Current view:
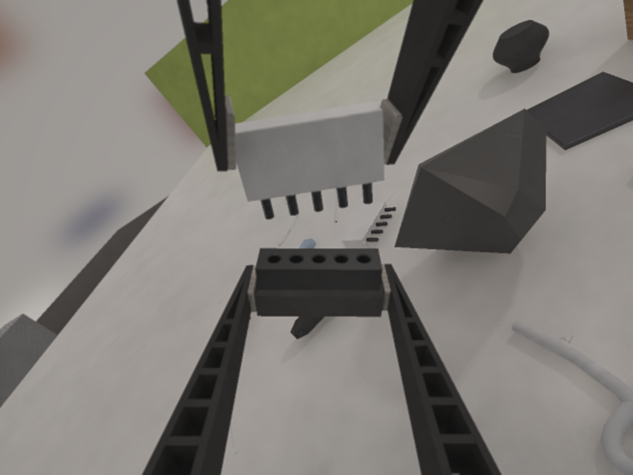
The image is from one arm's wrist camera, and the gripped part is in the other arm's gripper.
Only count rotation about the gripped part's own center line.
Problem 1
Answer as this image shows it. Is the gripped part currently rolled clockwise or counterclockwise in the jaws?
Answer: clockwise
